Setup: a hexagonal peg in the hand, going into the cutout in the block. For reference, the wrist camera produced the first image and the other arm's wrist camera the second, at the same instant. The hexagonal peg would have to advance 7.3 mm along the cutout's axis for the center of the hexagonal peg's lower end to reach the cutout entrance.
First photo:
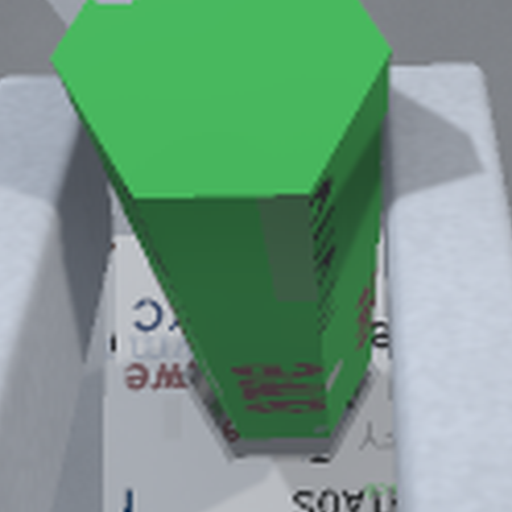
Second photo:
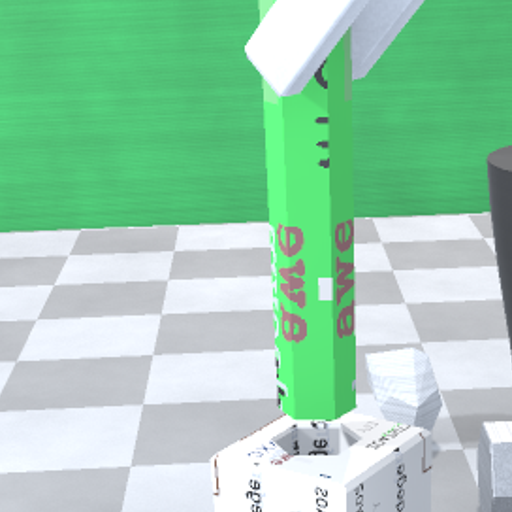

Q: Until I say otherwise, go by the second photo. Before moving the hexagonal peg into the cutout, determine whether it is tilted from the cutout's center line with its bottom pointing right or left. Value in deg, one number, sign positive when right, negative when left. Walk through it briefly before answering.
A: Bottom at [317, 407]
50 mm back along its center line: [310, 181]
If it were straight, that would be at [308, 182]
The difference has a component of 1.9 px right
At about 4.79 px/mm, that's 1.9 / 4.79 = 0.4 mm
Its back end leans asin(0.4 / 50) = 0° that way
Answer: 0

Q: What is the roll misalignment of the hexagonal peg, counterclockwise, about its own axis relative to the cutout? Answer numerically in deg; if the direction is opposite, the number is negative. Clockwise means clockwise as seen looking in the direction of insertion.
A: 0

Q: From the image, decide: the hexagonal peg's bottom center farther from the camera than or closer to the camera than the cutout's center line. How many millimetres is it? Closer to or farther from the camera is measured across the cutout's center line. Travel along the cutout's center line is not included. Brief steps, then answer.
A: Bottom at [317, 407], cutout at [316, 438]
Gap along the axis ≈ 7.3 mm
Pushed straight in, it lands at [318, 437]
Its miss has a component of 1.1 px farther from the camera
Scale that way ≈ 1.7 px/mm
Offset = 1.1 / 1.7 = 0.6 mm
Answer: Farther, 0.6 mm
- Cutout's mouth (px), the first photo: [279, 375]
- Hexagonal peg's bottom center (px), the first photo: [284, 362]
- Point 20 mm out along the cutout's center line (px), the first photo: [270, 339]
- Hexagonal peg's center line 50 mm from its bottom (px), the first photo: [260, 246]
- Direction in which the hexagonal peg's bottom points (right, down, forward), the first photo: [-0.01, 0.29, 0.96]
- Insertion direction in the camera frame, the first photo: [0.00, 0.29, 0.96]
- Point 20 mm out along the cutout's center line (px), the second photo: [312, 355]
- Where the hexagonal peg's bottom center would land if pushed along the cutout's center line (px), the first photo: [287, 375]
